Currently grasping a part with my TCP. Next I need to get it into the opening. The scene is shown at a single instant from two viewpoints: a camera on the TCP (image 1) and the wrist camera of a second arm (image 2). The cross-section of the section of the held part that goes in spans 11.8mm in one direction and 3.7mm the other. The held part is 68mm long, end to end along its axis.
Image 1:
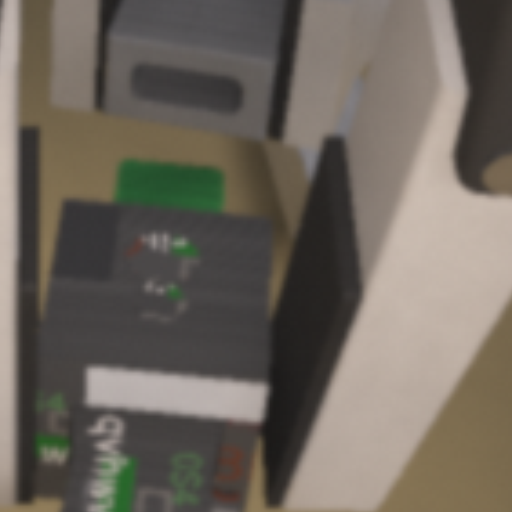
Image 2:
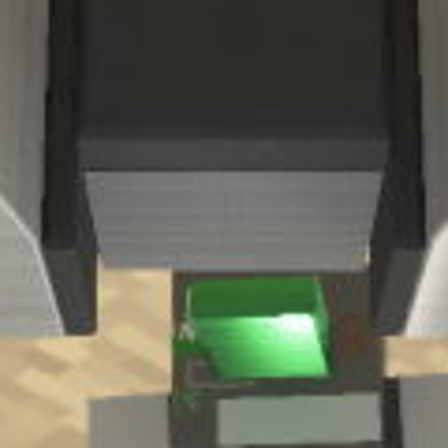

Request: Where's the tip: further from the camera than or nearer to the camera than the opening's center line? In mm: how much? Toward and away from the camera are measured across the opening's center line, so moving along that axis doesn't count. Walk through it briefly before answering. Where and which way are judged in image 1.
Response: Image 1: tip at (171, 175), opening at (186, 89)
Image 2: tip at (252, 298), opening at (233, 200)
Let g be the gap along the axis, d the offset away from image 1's camera, and s the offset to the right in image 1
s ≈ 1.4 mm
In image 1 it looks 9.6 mm out along the axis: 0.55 g + 0.83 d - 0.01 s = 9.6
In image 2 it looks 8.5 mm out along the axis: 0.38 g - 0.91 d - 0.17 s = 8.5
Solving: g = 19.6 mm, d = -1.4 mm
Answer: 1.4 mm nearer
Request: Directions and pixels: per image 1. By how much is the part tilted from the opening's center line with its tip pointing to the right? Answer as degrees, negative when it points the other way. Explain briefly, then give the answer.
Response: Tip at (171, 175)
30 mm back along its center line: (153, 360)
If it were straight, that would be at (113, 353)
The difference has a component of 39.7 px to the right
At about 10.54 px/mm, that's 39.7 / 10.54 = 3.8 mm
Its tail end leans asin(3.8 / 30) = 7° that way, so its tip points to the left
Answer: -7
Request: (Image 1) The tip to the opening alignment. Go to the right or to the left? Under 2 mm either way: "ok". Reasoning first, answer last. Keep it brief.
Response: Tip at (171, 175), opening at (186, 89)
Gap along the axis ≈ 19.5 mm
Pushed straight in, it lands at (200, 84)
Its miss has a component of 12.2 px to the right
Scale that way ≈ 8.46 px/mm
Offset = 12.2 / 8.46 = 1.4 mm
Answer: ok
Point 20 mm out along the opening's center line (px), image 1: (154, 183)
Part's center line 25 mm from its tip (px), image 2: (281, 378)
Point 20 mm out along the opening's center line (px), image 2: (233, 288)
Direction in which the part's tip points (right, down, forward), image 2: [-0.13, -0.28, -0.95]
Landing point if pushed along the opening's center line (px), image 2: (255, 213)
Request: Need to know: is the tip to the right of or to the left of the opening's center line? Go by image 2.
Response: Right
